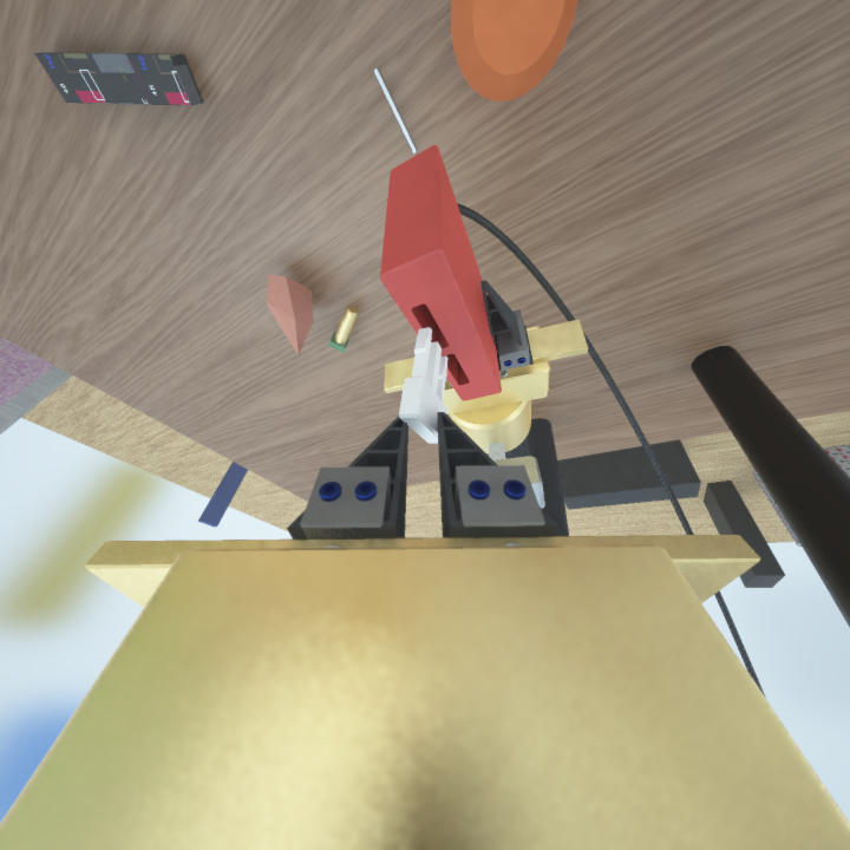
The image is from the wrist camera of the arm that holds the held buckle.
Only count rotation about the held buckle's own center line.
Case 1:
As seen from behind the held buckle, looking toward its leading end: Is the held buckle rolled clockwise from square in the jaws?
No
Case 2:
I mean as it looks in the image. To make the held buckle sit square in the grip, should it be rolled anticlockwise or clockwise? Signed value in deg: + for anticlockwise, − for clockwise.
-23
